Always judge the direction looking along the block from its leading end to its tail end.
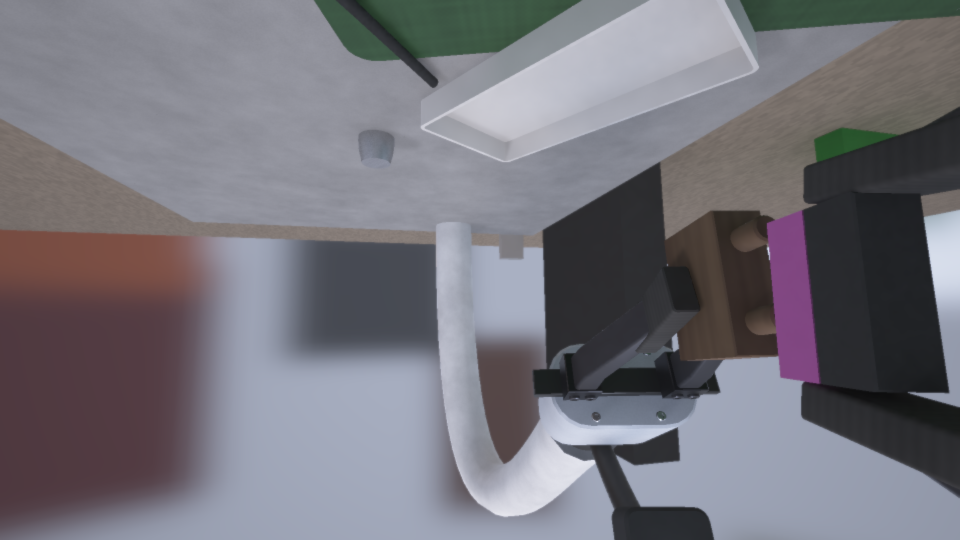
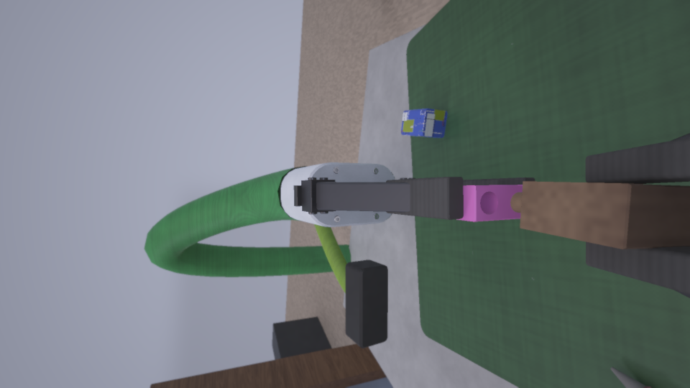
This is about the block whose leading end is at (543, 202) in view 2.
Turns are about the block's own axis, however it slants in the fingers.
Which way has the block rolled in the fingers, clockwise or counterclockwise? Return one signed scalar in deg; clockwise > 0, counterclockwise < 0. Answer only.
-0.3
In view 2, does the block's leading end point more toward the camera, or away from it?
Away
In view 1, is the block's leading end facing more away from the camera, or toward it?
Toward
